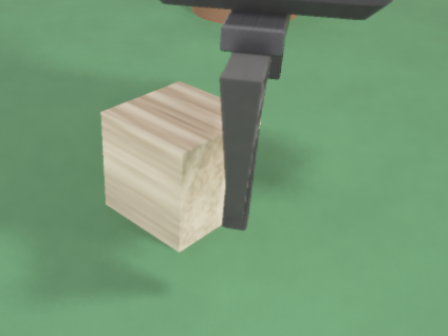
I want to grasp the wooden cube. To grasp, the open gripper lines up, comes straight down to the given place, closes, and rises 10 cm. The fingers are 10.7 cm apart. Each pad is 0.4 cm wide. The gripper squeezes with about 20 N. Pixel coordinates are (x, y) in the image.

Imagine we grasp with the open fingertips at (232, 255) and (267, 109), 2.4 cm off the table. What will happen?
It slips out as the fingers close.
